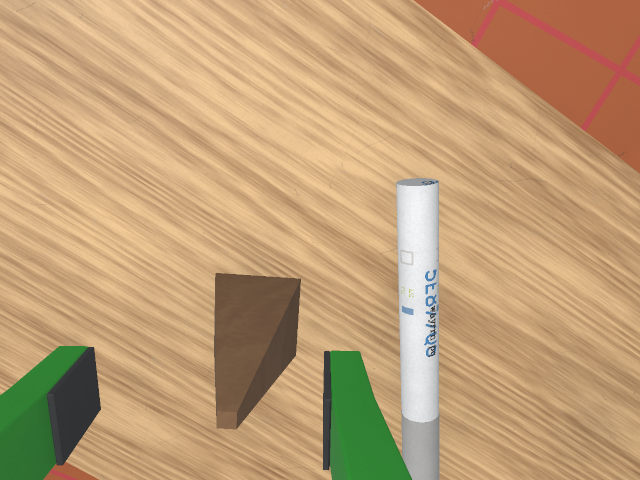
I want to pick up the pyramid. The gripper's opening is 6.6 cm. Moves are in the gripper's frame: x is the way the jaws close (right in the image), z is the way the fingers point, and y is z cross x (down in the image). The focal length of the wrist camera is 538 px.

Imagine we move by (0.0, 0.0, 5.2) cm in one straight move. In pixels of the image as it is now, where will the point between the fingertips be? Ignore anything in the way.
(237, 308)

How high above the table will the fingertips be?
1.8 cm

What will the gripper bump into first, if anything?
Nothing

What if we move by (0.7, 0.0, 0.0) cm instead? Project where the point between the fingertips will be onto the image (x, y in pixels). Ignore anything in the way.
(233, 380)

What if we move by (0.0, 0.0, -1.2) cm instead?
(201, 404)

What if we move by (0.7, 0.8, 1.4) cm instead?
(240, 379)

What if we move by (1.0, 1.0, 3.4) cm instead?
(257, 356)
